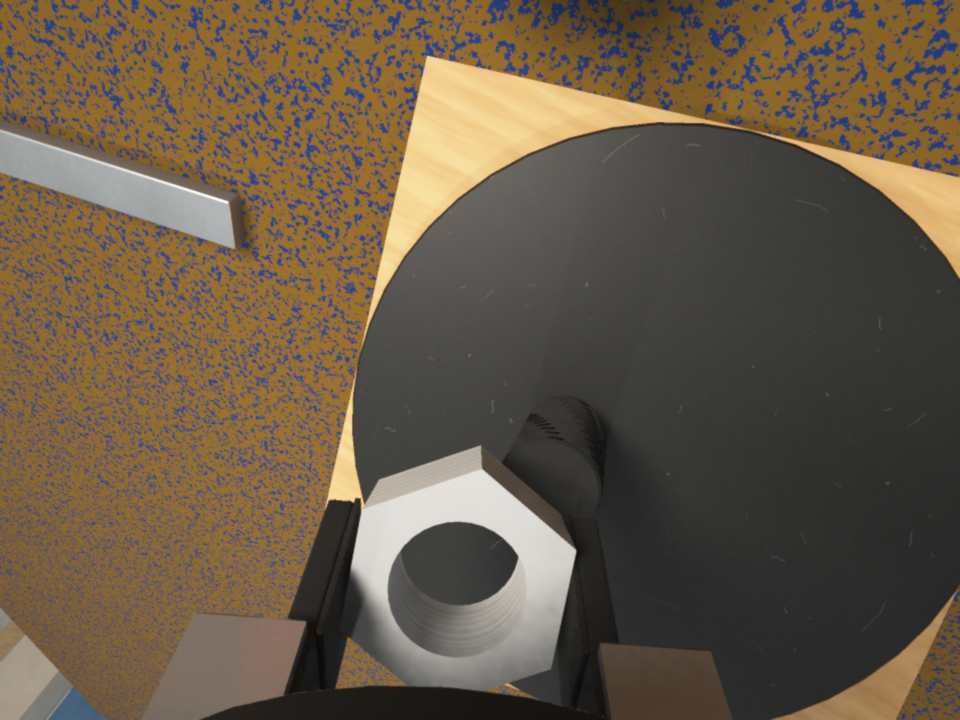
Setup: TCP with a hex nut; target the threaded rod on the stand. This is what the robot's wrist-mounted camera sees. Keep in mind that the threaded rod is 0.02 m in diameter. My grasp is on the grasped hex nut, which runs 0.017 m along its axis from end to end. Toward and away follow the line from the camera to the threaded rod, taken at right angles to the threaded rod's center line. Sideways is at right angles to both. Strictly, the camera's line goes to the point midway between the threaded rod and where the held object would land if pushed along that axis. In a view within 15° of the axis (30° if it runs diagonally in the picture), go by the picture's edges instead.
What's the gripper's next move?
Swing the hex nut's back end 10° left and 10° farther from the camera, pivoting on its leading end. Shift the hex nut 1.02 cm right and 1.26 cm closer to the camera. Then slide it straight on.

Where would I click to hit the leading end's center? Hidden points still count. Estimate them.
(460, 547)

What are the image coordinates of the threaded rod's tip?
(548, 490)

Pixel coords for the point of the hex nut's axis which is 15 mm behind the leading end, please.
(457, 584)

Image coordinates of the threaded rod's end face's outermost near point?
(567, 447)

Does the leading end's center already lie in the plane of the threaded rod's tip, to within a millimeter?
no

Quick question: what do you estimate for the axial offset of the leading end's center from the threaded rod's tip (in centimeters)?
0.99 cm

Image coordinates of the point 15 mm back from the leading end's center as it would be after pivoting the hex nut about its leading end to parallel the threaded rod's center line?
(436, 591)

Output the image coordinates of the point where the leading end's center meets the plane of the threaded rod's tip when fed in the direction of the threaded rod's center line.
(472, 524)
